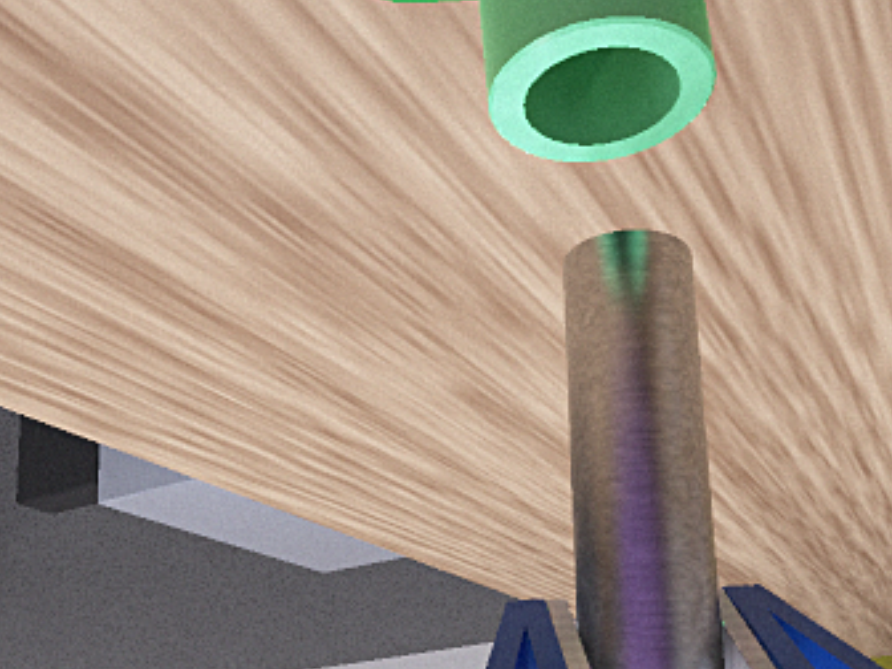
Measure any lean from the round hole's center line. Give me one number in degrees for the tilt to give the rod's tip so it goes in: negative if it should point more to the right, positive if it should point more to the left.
+3°
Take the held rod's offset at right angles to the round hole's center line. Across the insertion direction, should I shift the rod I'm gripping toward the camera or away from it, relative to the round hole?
I should shift it toward the camera.
